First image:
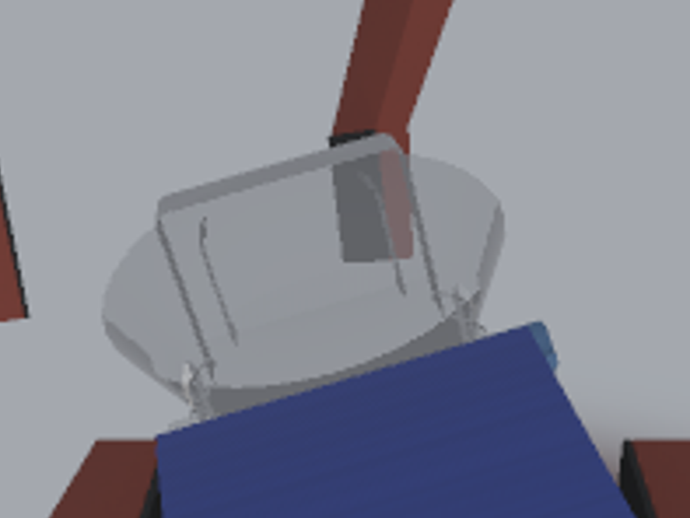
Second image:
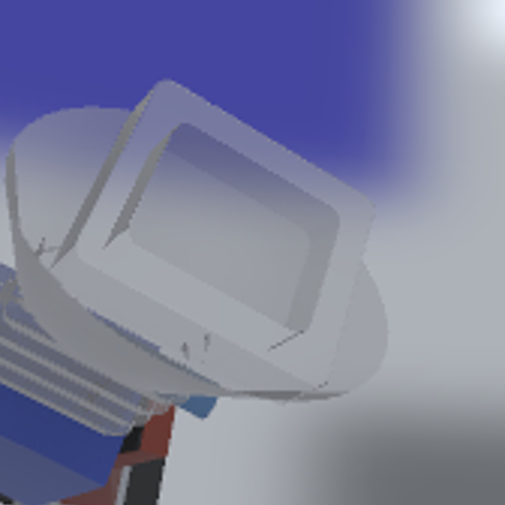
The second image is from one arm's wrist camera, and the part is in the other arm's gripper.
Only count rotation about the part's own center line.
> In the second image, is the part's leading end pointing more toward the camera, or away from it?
toward

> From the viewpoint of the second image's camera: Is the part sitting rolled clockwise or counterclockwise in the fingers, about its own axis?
clockwise

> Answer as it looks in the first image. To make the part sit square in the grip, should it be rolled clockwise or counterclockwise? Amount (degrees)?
clockwise, 14°

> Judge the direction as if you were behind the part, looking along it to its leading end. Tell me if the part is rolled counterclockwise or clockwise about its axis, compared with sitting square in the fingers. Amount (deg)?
counterclockwise, 14°

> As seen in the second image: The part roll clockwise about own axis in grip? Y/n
yes
